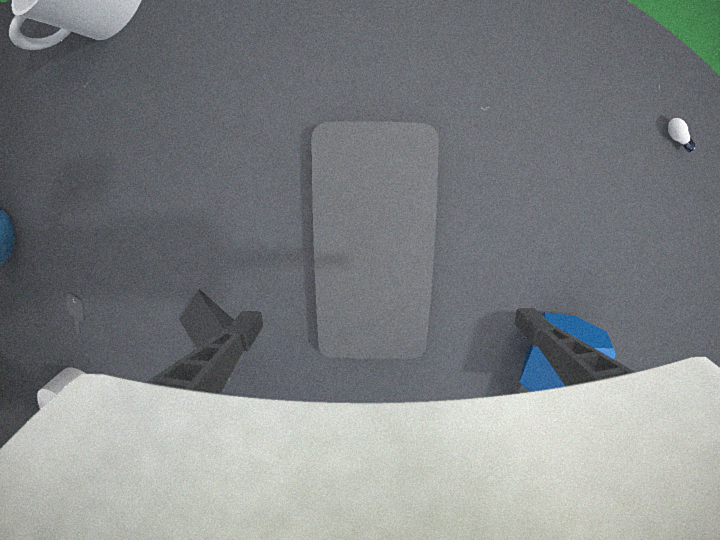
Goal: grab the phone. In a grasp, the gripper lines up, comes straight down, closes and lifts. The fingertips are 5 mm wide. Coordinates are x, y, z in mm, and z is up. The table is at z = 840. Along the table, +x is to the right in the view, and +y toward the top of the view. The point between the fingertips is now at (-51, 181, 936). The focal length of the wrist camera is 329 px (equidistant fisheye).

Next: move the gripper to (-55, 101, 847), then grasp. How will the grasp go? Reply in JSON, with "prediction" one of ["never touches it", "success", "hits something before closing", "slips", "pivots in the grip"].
{"prediction": "never touches it"}

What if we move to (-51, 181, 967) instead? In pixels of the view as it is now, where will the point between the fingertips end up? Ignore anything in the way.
(398, 366)

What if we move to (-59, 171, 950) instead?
(369, 363)

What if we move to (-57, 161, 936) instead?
(375, 362)

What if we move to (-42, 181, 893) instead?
(404, 282)

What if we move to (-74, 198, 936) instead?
(329, 278)

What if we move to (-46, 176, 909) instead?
(398, 305)

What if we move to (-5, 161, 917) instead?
(482, 339)

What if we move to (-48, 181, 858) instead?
(388, 263)
